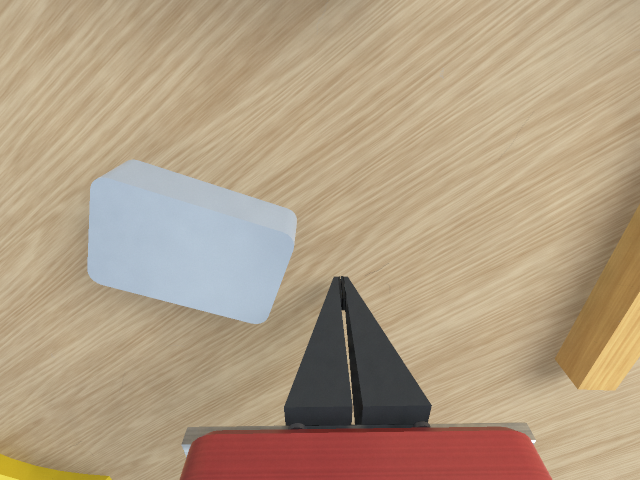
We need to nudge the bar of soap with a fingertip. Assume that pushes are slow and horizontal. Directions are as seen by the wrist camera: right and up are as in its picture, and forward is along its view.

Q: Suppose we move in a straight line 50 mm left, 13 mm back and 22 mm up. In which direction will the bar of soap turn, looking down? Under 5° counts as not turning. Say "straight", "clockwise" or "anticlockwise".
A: anticlockwise
